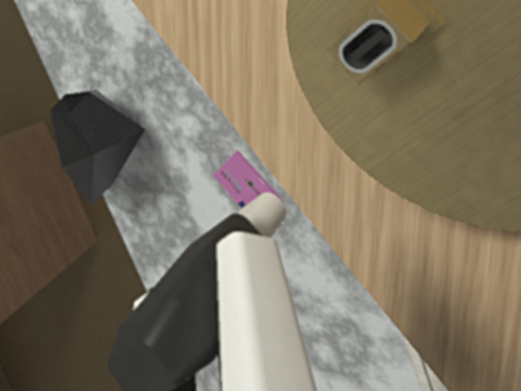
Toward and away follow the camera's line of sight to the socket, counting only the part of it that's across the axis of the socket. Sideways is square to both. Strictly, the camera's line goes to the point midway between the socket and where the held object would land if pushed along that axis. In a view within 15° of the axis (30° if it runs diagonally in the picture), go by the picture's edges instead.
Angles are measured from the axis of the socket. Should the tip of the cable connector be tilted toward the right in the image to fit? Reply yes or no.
yes

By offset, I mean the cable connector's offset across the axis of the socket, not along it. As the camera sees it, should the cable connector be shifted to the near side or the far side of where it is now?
the near side

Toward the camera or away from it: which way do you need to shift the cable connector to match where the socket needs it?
Toward
